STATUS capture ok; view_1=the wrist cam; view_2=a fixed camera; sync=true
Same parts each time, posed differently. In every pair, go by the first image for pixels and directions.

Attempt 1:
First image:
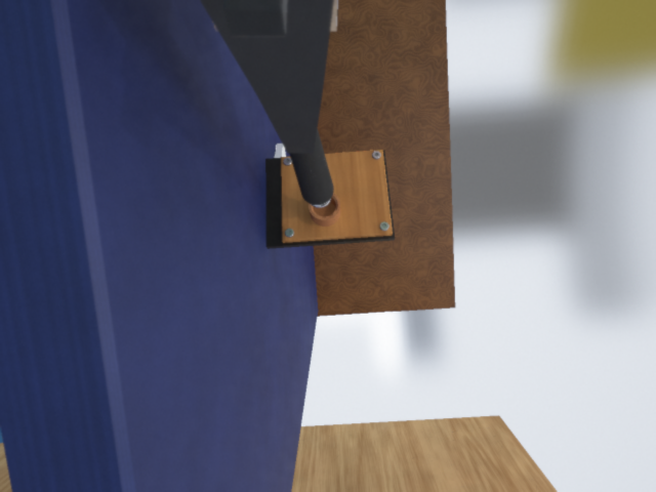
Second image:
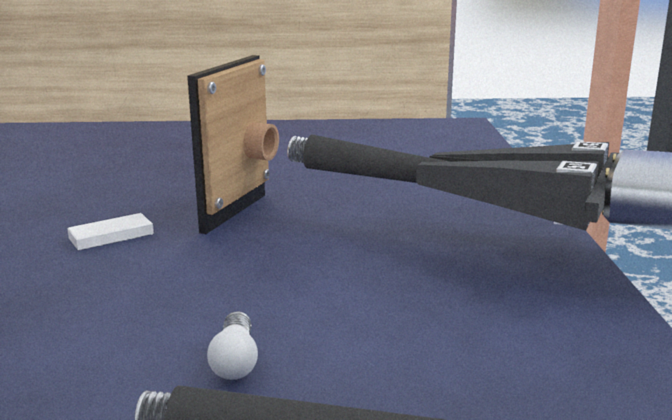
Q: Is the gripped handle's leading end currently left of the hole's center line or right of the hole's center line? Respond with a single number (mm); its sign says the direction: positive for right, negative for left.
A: -2.5
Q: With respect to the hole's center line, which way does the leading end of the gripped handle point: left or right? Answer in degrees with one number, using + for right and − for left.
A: 3
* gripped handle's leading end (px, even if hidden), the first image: (319, 197)
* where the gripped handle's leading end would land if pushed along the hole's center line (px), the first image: (320, 206)

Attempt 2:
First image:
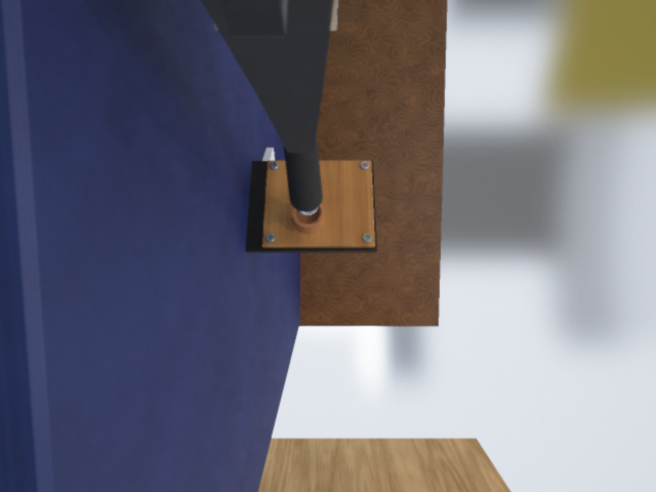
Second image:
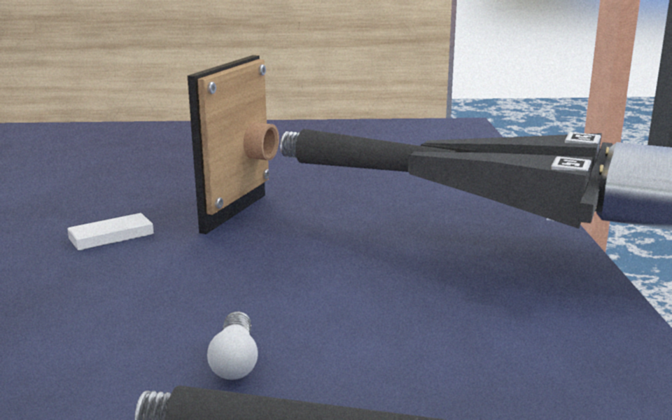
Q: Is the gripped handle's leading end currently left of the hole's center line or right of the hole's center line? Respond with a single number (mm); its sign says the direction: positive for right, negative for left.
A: 0.2
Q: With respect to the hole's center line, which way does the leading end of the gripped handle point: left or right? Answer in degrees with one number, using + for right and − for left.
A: 0
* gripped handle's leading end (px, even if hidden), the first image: (306, 205)
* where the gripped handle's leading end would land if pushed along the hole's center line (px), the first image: (307, 211)

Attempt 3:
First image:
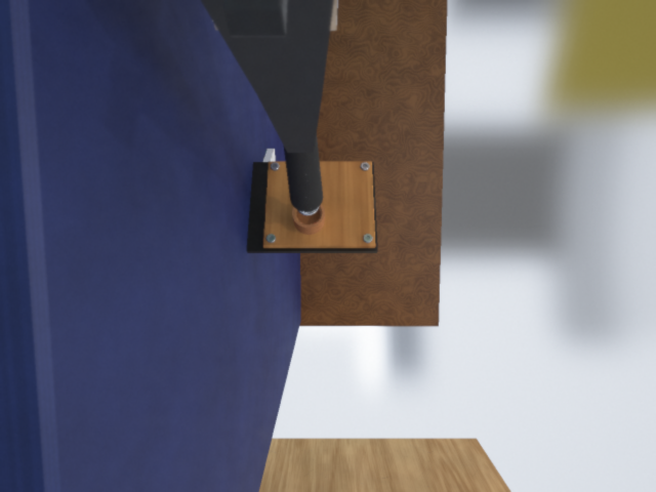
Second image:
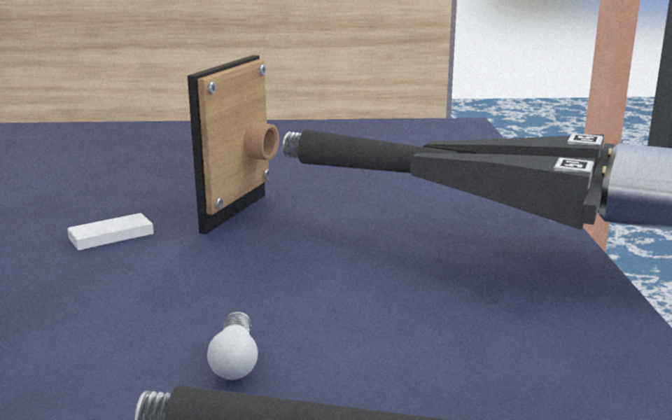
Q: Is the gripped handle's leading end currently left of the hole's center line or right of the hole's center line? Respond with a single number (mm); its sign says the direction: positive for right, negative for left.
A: 0.0
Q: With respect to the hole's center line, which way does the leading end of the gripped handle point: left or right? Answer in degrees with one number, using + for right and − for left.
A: 0
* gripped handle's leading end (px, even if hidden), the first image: (307, 205)
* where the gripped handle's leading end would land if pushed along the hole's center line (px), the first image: (308, 212)

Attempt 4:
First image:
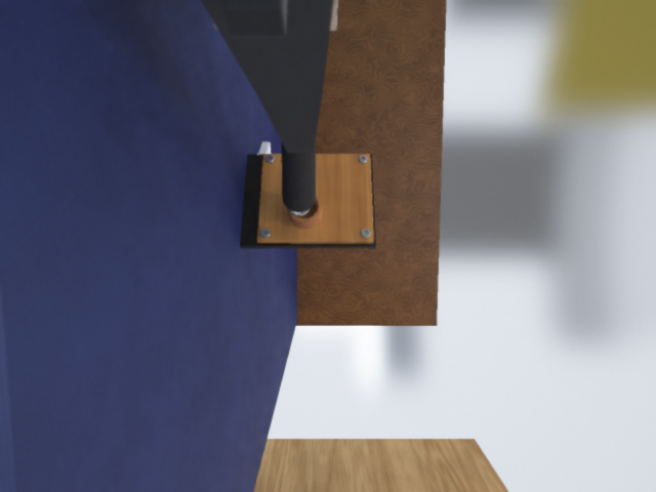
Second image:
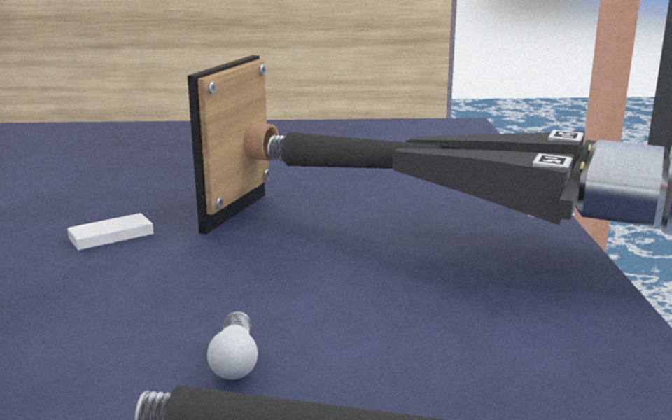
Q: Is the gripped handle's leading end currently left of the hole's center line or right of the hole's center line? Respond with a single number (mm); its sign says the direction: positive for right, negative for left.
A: -3.4
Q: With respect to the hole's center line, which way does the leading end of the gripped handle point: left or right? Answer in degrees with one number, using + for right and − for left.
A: -3
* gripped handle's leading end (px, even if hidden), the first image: (298, 205)
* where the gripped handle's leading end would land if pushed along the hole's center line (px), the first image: (299, 206)

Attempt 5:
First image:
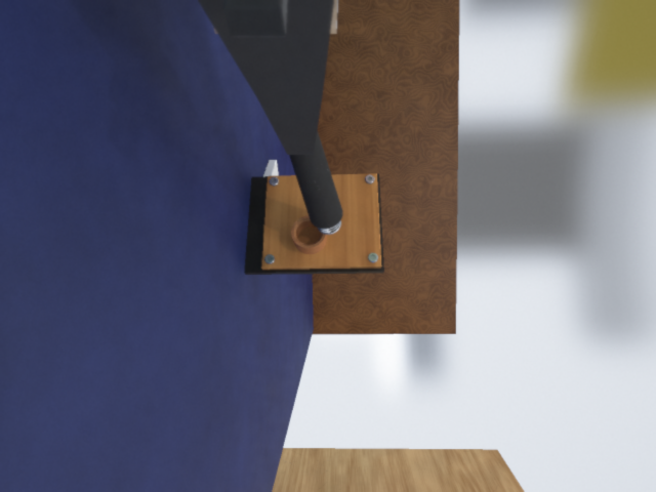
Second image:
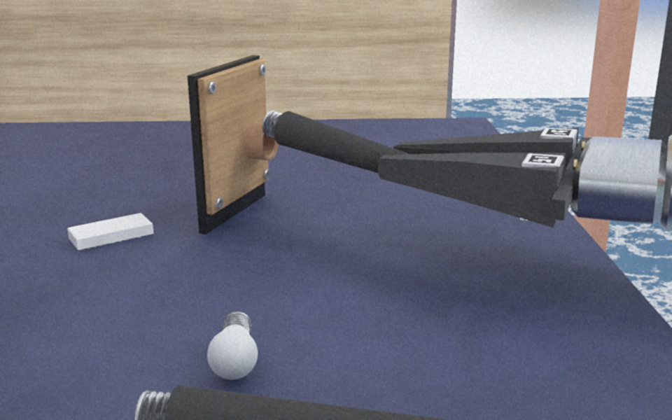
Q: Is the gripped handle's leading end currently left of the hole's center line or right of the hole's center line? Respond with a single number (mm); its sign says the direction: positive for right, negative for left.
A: 13.9
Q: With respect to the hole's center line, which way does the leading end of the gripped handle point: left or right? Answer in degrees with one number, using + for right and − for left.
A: 6
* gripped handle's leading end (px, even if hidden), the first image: (329, 224)
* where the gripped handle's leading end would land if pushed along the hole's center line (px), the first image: (329, 225)

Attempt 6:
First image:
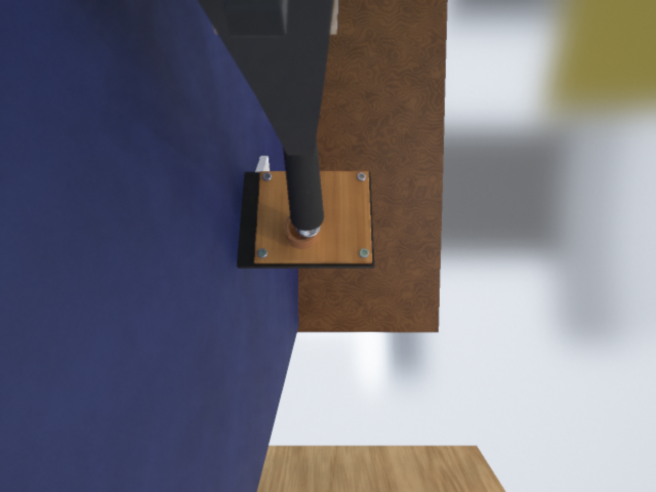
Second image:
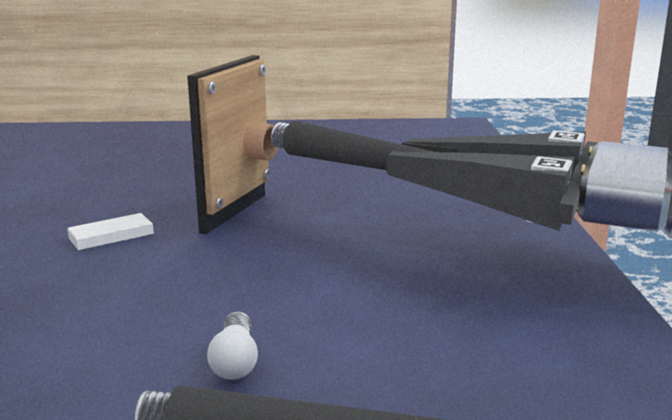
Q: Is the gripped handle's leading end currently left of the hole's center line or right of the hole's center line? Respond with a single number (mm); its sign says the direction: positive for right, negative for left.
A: 4.3
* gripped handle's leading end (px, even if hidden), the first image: (308, 227)
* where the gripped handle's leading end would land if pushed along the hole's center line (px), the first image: (308, 229)
